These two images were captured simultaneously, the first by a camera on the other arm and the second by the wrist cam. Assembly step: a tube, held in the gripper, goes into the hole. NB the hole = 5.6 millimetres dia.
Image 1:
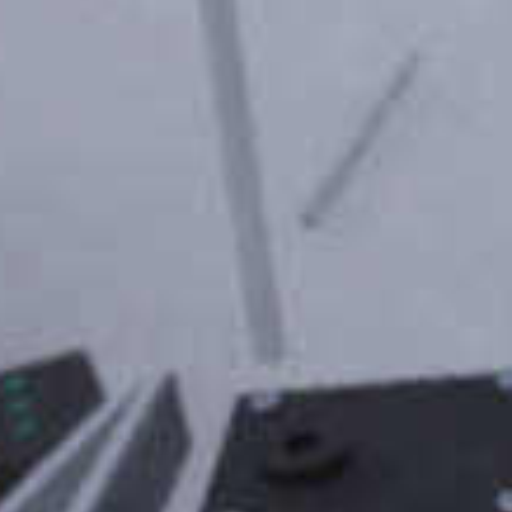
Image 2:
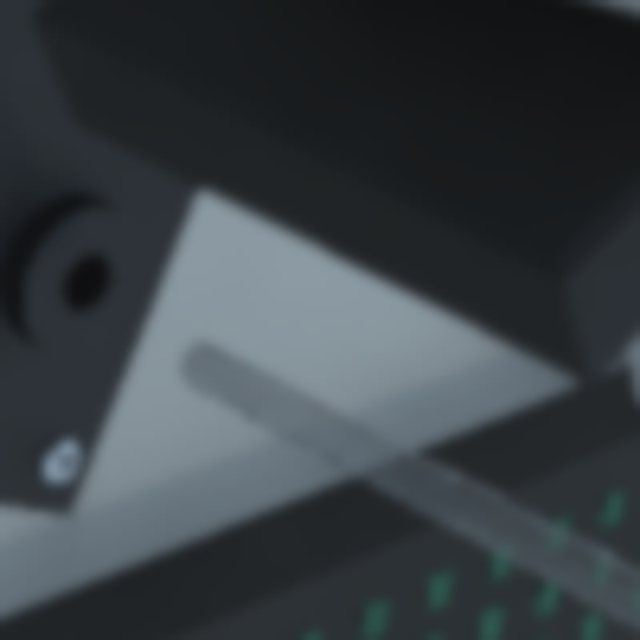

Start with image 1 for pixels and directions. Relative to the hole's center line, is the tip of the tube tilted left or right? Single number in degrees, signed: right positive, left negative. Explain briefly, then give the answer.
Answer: Tip at (271, 358)
30 mm back along its center line: (236, 140)
If it were straight, that would be at (236, 140)
The difference has a component of 0.0 px right
At about 7.96 px/mm, that's 0.0 / 7.96 = 0.0 mm
Its back end leans asin(0.0 / 30) = 0° that way
Answer: 0
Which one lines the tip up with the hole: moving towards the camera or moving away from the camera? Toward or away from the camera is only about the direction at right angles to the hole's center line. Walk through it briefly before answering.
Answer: Image 1: tip at (271, 358), hole at (301, 442)
Image 2: tip at (197, 362), hole at (87, 282)
Let g be the gap along the axis, d the offset away from image 1's camera, and s the offset to the right in image 1
s ≈ -1.9 mm
In image 1 it looks 11.5 mm out along the axis: 0.88 g + 0.47 d = 11.5
In image 2 it looks 1.7 mm across the axis (down is positive): 0.93 d + 0.37 s = 1.7
Solving: g = 11.7 mm, d = 2.6 mm
Answer: towards
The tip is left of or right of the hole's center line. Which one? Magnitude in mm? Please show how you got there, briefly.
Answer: Tip at (271, 358), hole at (301, 442)
Gap along the axis ≈ 11.7 mm
Pushed straight in, it lands at (286, 436)
Its miss has a component of 13.6 px left
Scale that way ≈ 7.31 px/mm
Offset = 13.6 / 7.31 = 1.9 mm
Answer: 1.9 mm left
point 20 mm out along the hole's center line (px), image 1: (277, 305)
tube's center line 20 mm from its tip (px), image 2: (374, 458)
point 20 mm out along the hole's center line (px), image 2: (261, 375)
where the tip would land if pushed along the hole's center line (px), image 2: (96, 309)
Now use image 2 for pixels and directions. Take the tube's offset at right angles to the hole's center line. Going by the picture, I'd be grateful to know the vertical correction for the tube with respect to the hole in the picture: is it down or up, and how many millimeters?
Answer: Up, 1.7 mm
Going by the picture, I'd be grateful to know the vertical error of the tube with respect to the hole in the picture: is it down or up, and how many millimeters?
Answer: Down, 1.7 mm
